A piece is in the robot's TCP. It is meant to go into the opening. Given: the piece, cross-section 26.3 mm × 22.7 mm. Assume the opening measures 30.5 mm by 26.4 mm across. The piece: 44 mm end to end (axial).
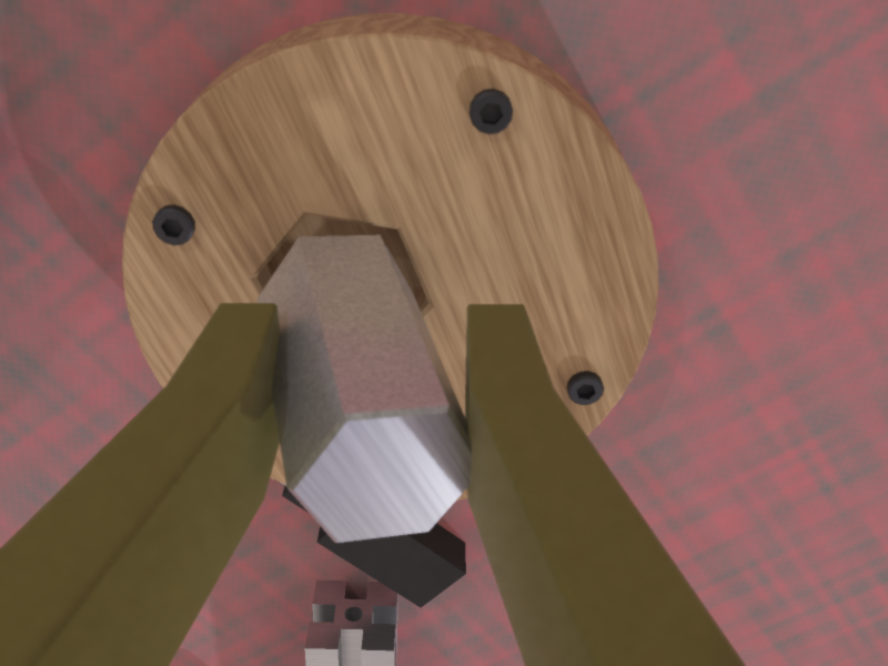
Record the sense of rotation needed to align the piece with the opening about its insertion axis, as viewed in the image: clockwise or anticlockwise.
clockwise
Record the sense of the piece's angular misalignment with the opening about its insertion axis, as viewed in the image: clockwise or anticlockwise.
anticlockwise
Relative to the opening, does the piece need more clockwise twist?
Yes.
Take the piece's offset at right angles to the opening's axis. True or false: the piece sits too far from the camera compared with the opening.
False
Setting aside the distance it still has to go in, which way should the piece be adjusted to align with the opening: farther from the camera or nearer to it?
Farther
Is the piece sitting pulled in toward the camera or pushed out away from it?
Pulled in toward the camera, 2.0 mm.
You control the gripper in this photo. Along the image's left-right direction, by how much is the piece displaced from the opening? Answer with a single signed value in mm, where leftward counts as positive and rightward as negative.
+1.1 mm
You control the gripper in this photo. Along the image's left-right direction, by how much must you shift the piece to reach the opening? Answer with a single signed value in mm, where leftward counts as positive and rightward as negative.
-1.1 mm
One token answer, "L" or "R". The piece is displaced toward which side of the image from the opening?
L
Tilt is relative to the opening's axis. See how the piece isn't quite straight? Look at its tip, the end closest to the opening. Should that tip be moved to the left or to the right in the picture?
Right
